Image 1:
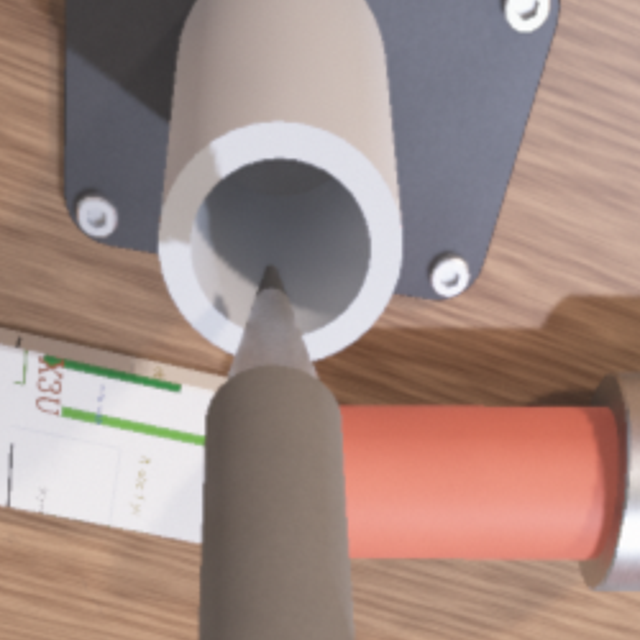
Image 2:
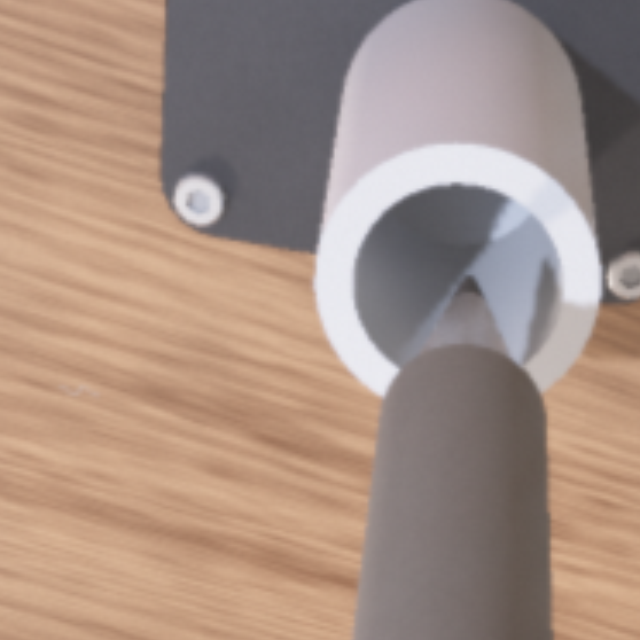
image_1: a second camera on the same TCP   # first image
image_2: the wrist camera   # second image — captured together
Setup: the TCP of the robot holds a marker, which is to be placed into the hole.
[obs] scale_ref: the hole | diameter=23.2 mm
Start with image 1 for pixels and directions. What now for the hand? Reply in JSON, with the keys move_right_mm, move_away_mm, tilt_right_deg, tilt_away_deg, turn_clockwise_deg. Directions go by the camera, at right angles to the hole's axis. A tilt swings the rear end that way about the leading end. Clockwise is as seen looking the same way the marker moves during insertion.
{"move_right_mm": 1.2, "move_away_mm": -1.5, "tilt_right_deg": -1, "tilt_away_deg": -1, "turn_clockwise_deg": 0}
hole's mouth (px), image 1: (280, 253)
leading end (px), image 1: (271, 270)
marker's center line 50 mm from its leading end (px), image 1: (275, 544)
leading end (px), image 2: (469, 282)
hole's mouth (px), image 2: (458, 289)
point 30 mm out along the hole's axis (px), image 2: (455, 433)
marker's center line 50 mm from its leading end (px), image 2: (458, 534)
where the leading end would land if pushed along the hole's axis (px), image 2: (469, 276)
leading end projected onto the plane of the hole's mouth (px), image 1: (271, 264)
